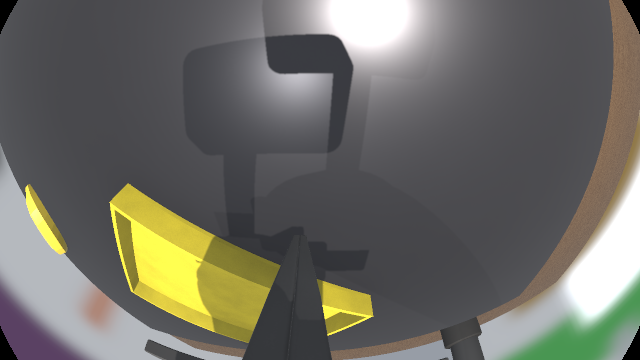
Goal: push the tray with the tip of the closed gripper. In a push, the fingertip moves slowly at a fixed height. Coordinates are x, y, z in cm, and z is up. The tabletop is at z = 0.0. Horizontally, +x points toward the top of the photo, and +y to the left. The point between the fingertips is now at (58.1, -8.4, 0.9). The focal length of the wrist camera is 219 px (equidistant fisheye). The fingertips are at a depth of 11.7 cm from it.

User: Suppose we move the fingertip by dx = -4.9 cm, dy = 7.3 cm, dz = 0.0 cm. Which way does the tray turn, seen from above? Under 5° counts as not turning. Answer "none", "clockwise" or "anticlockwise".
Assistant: anticlockwise

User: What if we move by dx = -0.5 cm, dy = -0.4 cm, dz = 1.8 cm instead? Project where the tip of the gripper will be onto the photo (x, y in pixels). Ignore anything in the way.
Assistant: (305, 273)

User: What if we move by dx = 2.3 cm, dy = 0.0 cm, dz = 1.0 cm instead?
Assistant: (296, 222)

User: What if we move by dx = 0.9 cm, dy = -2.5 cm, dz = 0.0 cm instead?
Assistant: (347, 229)

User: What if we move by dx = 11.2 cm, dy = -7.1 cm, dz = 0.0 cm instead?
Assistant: (472, 25)
